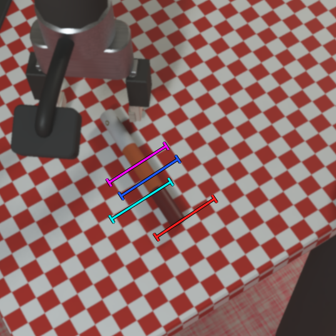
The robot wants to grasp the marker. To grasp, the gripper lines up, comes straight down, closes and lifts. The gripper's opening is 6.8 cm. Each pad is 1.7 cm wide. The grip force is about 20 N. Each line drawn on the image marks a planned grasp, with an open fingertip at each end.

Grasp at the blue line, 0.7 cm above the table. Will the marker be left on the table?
No
